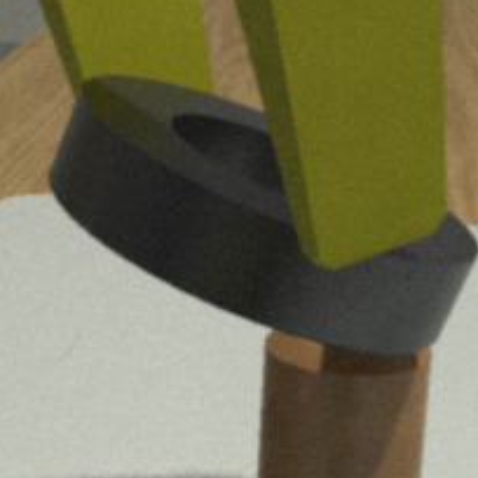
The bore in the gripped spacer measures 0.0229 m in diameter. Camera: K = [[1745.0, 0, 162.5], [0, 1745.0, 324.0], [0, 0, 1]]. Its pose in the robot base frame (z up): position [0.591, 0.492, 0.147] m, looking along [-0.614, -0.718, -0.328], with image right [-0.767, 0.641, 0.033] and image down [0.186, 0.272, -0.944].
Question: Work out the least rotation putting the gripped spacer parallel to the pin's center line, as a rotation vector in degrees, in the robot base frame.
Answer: [13, 14, 0]
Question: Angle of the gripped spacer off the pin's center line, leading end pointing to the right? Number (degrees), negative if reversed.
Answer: -20
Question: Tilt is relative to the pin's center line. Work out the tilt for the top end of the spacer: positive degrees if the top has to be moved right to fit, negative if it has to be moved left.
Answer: -20°
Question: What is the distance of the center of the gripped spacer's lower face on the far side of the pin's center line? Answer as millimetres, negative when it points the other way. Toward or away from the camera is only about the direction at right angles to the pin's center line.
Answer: -10.6
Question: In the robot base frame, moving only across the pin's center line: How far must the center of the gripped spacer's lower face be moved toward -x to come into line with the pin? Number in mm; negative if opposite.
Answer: 15.3
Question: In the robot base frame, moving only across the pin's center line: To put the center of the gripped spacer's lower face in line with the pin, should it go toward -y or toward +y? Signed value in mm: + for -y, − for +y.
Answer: -0.3
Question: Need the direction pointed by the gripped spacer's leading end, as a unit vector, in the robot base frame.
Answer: [0.24, -0.23, -0.94]
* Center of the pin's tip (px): (349, 328)
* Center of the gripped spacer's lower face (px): (244, 251)
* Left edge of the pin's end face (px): (284, 324)
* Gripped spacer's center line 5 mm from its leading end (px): (264, 205)
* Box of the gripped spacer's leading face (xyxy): [46, 159, 438, 355]
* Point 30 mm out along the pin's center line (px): (369, 43)
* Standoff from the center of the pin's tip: 10.9 mm
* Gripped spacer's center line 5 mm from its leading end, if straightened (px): (247, 201)
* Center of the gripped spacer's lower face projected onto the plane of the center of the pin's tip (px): (239, 356)
